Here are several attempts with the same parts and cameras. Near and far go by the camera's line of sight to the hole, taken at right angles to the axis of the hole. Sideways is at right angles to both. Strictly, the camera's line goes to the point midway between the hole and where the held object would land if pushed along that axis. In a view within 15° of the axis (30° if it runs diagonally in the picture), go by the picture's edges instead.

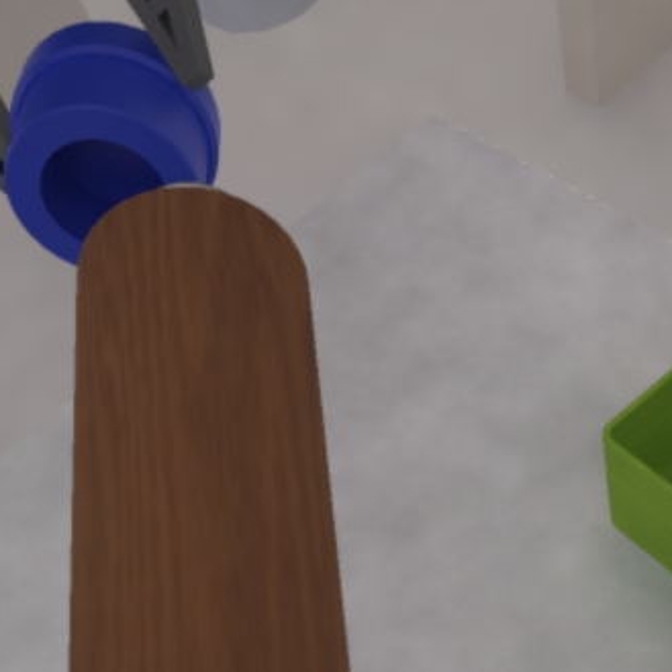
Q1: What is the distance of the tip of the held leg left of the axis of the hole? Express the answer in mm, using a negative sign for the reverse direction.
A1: -11.6
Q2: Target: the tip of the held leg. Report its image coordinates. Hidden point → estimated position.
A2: (194, 233)
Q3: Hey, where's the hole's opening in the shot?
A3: (105, 196)

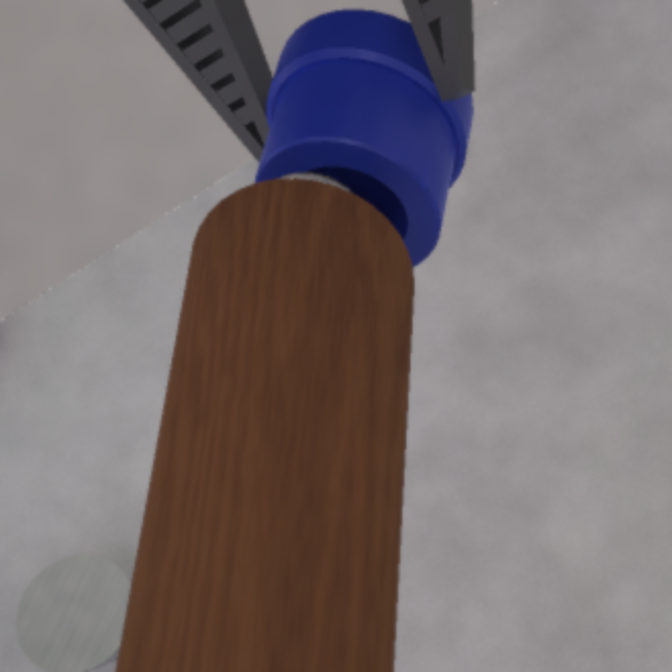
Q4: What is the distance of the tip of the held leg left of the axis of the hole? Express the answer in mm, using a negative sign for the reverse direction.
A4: 4.3
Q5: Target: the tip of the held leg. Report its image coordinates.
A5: (311, 223)
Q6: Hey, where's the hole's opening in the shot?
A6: (347, 213)

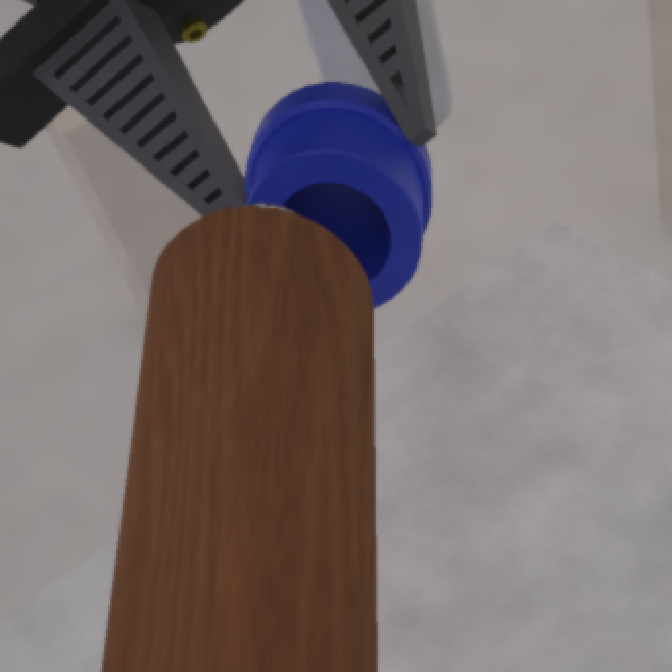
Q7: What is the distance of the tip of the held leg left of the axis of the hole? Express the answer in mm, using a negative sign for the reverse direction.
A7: 8.4
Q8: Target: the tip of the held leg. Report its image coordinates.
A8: (267, 254)
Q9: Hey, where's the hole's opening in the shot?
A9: (333, 237)

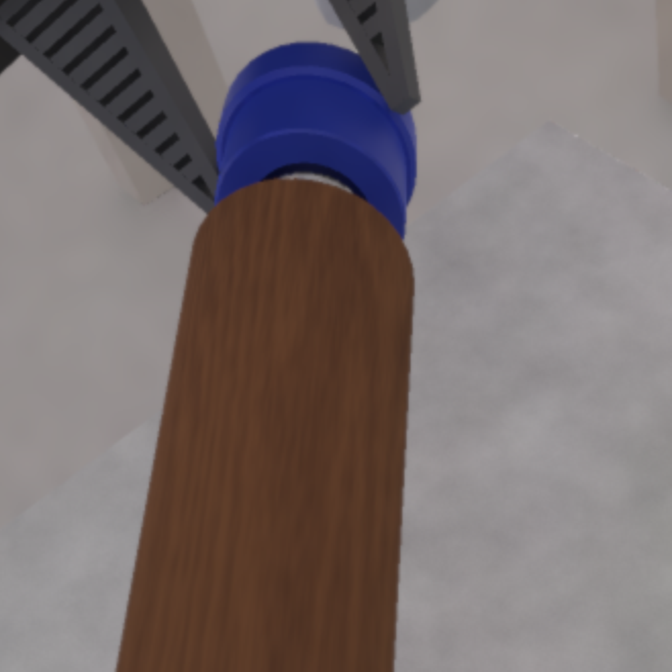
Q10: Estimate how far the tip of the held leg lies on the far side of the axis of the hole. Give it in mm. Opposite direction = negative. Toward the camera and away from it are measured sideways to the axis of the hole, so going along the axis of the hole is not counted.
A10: 0.0
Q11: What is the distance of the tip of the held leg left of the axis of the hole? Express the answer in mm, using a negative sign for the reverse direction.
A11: 0.0
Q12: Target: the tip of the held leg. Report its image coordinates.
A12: (311, 223)
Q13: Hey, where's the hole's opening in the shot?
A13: (311, 219)

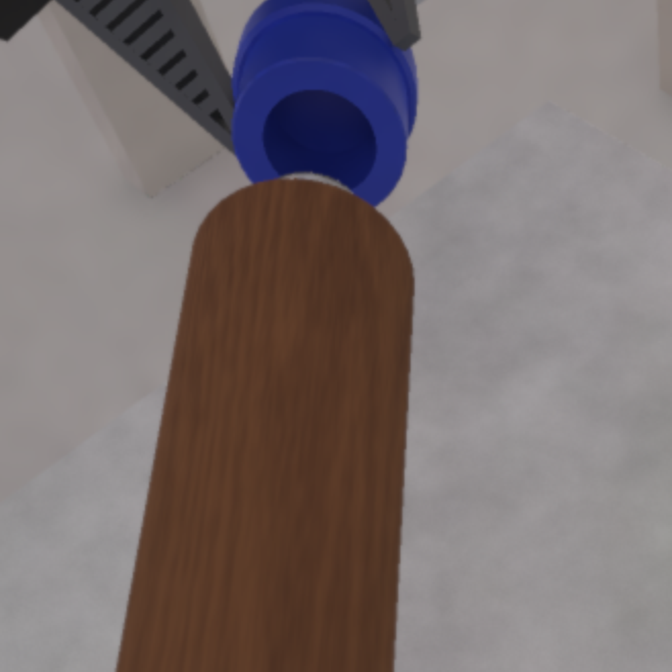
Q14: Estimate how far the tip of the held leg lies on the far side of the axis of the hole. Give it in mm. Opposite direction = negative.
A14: 0.2
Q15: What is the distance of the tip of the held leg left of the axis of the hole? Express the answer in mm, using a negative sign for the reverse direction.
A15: -0.1
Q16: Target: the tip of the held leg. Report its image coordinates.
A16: (311, 223)
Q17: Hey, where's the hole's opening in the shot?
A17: (320, 144)

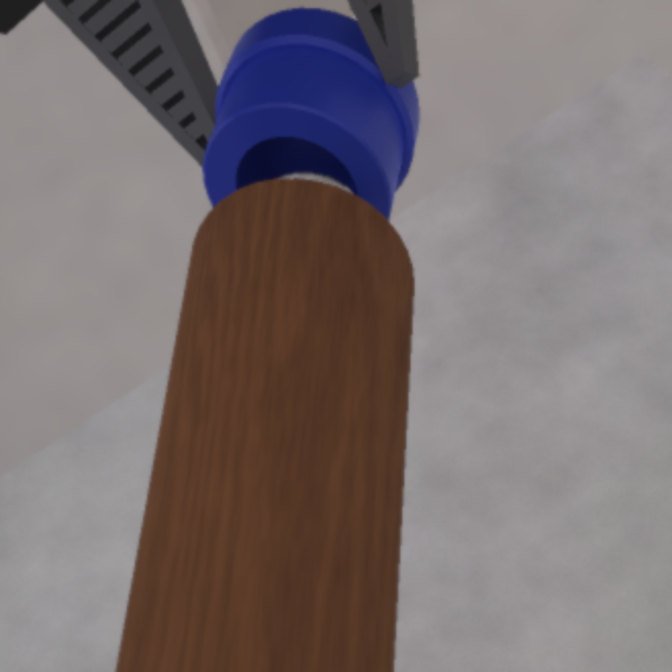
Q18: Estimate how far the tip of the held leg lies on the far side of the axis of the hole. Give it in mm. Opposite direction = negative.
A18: 0.9
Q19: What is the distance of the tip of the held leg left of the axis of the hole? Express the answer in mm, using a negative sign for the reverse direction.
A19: -2.8
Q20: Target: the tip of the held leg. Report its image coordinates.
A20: (311, 223)
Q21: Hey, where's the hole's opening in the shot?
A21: (297, 192)

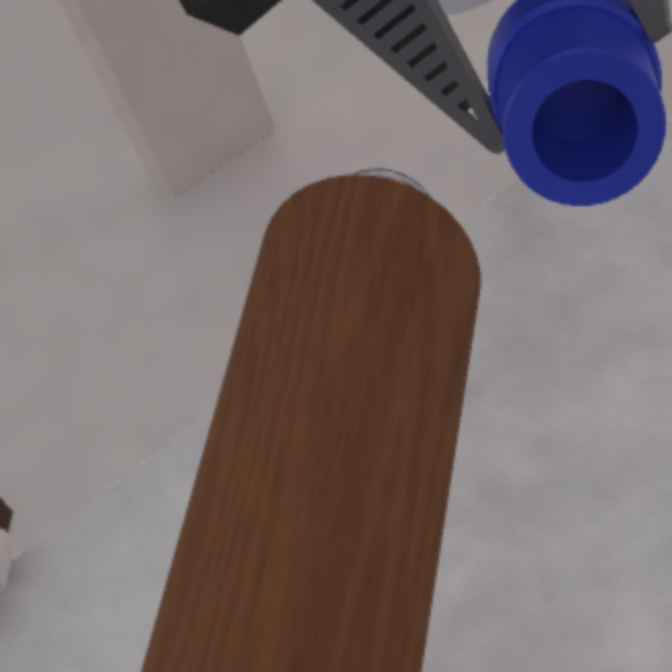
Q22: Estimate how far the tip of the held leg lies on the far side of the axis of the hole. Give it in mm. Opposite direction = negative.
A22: -3.1
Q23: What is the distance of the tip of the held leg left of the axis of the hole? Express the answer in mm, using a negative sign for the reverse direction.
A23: 30.0
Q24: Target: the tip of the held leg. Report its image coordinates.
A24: (384, 219)
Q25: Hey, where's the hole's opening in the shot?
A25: (585, 132)

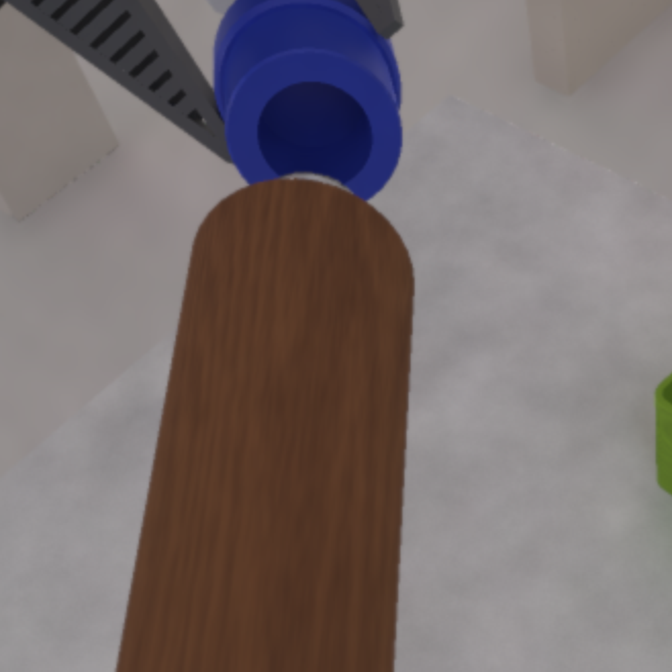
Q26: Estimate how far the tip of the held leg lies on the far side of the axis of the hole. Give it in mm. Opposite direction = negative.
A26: 2.0
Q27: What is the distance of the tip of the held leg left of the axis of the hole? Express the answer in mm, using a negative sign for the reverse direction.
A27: 2.1
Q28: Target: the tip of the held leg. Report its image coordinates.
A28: (311, 223)
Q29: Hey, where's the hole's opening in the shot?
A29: (315, 137)
